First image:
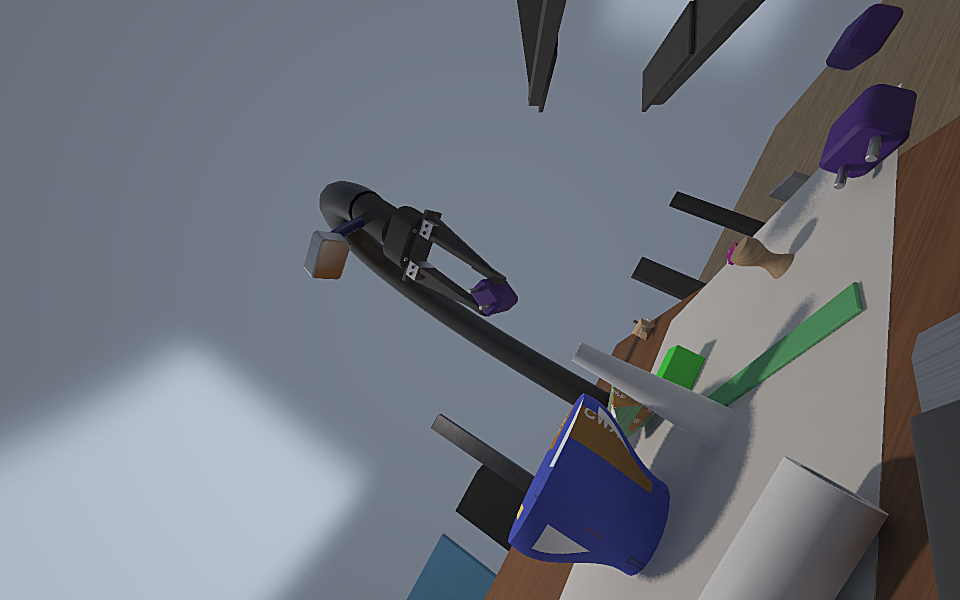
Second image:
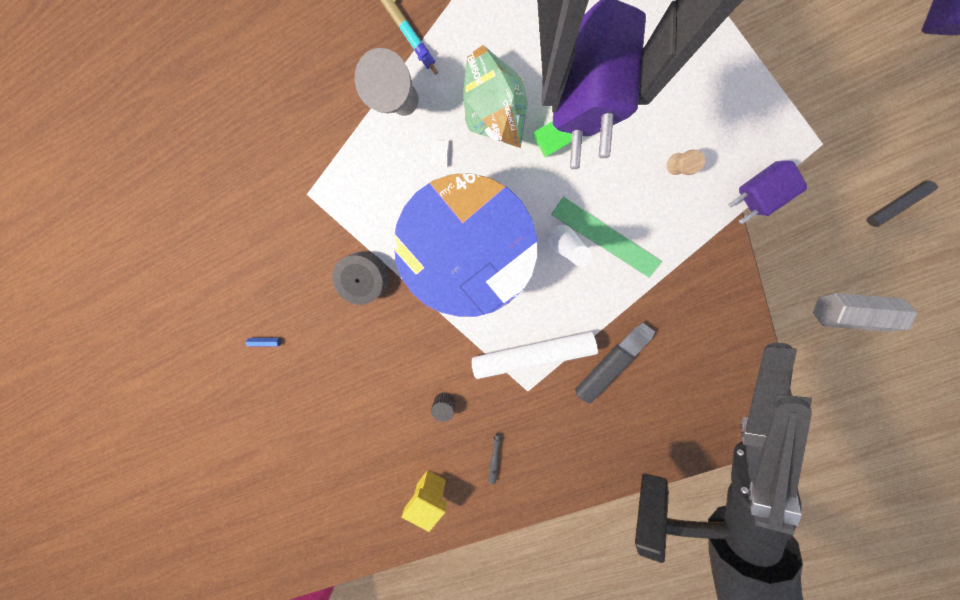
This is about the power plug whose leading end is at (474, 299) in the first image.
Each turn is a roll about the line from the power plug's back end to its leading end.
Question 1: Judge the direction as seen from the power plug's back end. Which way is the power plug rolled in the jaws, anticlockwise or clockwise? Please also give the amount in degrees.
23 degrees anticlockwise
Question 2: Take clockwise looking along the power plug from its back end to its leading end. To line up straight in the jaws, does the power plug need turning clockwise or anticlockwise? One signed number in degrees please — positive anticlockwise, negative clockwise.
-23
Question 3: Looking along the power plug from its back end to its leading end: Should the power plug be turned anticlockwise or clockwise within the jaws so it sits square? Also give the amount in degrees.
23 degrees clockwise
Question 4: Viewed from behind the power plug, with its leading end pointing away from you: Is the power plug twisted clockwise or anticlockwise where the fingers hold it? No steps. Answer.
Anticlockwise
